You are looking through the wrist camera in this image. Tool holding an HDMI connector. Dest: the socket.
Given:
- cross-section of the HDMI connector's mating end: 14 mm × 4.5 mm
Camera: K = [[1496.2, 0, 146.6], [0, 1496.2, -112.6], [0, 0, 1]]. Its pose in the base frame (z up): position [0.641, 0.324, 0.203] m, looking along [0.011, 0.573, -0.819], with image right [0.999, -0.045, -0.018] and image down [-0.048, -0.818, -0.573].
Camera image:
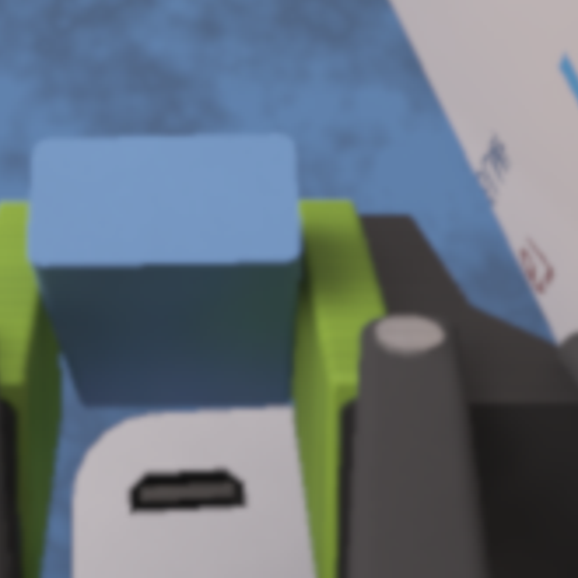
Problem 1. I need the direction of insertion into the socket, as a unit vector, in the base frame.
[0.00, 0.00, -1.00]
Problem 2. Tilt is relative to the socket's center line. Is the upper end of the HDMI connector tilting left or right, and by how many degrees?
Left, 3 degrees
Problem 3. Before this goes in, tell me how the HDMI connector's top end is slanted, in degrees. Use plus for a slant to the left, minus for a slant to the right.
+3°
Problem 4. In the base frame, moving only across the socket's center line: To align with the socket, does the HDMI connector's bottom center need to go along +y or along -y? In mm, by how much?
0.0 mm
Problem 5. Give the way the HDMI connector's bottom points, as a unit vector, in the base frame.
[0.05, 0.00, -1.00]
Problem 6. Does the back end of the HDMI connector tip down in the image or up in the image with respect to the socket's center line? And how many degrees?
0 degrees
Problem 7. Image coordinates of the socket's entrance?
(187, 490)
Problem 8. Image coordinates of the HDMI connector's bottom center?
(189, 384)
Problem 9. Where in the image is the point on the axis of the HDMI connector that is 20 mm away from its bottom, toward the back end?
(179, 315)
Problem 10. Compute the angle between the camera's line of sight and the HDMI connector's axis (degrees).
17
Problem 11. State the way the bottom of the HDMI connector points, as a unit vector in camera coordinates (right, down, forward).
[0.06, 0.57, 0.82]
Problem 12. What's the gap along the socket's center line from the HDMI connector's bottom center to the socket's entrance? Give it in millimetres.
Can't tell exactly when looking along the axis: roughly 29 to 49 mm. A side view would settle it.
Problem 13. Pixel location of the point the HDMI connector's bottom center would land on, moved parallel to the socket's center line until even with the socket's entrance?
(187, 490)
